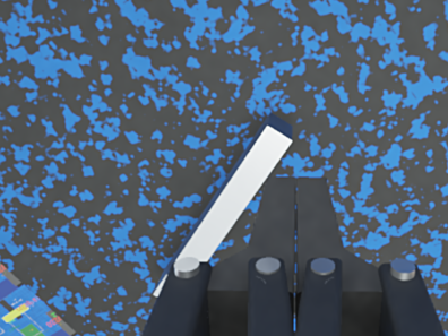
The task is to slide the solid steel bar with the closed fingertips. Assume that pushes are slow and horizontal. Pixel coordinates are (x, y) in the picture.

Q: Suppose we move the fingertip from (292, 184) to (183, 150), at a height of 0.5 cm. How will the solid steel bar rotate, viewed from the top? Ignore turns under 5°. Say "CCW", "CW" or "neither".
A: CCW
